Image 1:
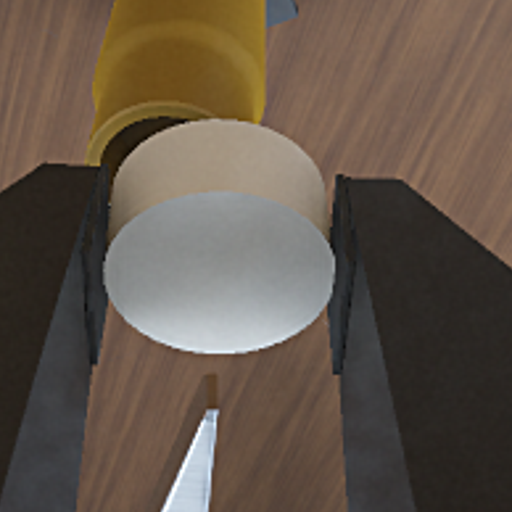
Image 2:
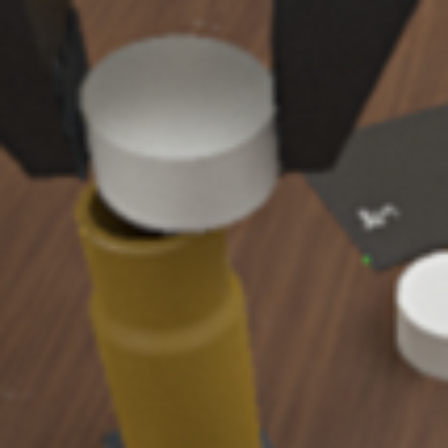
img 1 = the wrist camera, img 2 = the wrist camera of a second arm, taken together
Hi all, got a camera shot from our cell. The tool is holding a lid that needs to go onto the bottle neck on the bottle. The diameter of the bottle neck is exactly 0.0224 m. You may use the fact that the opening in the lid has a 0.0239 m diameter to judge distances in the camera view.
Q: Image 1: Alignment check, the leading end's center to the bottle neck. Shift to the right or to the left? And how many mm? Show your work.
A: Leading end at (218, 203), bottle neck at (168, 175)
Gap along the axis ≈ 5.9 mm
Pushed straight on, it lands at (219, 176)
Its miss has a component of 51.3 px to the right
Scale that way ≈ 7.64 px/mm
Offset = 51.3 / 7.64 = 6.7 mm
So: left, 6.7 mm
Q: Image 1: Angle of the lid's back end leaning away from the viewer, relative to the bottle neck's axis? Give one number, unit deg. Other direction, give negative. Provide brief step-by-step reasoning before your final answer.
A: Leading end at (218, 203)
10 mm back along its center line: (219, 258)
If it were straight, that would be at (216, 253)
The difference has a component of 5.2 px away from the viewer
At about 6.46 px/mm, that's 5.2 / 6.46 = 0.8 mm
Its back end leans asin(0.8 / 10) = 5° that way, so its leading end points toward the viewer
So: 5
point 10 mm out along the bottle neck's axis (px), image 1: (162, 222)
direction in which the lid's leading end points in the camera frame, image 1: [-0.10, -0.50, 0.86]
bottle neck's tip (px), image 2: (148, 202)
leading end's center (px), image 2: (188, 168)
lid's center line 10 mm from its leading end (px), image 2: (182, 114)
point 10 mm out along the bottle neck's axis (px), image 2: (138, 147)
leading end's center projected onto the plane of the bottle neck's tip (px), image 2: (192, 200)
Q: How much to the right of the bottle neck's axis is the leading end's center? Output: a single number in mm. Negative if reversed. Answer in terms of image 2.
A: 6.7
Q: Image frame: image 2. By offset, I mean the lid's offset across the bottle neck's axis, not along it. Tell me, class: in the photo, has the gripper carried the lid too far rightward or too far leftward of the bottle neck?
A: It has carried it too far rightward.
